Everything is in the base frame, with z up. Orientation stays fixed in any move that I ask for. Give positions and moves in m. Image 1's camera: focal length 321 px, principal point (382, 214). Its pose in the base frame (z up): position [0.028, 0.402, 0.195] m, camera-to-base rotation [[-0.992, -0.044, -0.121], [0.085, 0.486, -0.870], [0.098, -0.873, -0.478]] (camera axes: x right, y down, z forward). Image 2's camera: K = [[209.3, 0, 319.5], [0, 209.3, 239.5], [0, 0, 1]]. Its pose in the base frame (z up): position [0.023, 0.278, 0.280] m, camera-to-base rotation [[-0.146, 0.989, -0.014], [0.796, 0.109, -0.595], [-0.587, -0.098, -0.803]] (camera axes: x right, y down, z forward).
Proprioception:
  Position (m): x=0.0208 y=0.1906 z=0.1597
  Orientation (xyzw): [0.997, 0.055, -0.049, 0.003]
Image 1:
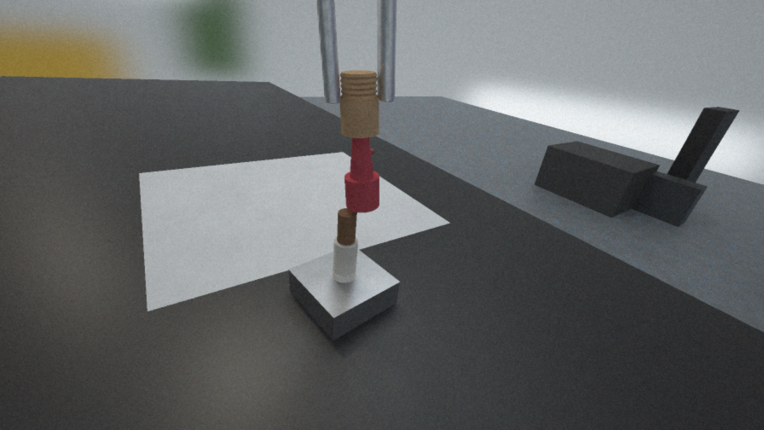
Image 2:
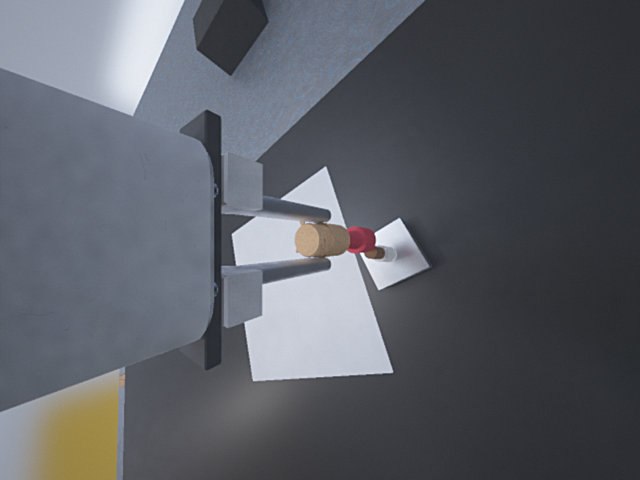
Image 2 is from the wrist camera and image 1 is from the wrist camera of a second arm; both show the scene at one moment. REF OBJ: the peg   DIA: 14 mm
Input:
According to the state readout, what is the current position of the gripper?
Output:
x=0.0208 y=0.1906 z=0.1597
